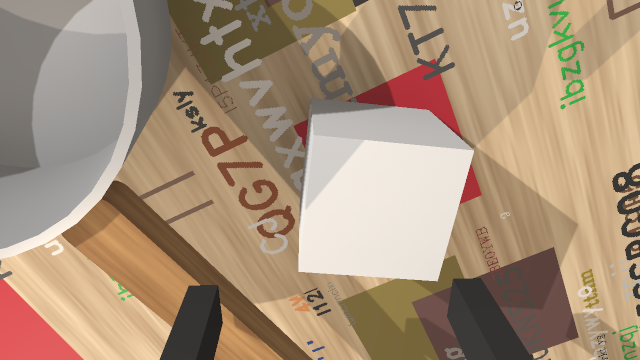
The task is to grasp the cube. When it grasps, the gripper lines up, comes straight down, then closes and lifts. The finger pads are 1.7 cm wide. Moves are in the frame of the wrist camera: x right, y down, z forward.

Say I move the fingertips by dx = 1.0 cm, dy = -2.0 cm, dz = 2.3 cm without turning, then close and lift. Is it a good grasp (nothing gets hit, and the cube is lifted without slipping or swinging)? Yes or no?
Yes
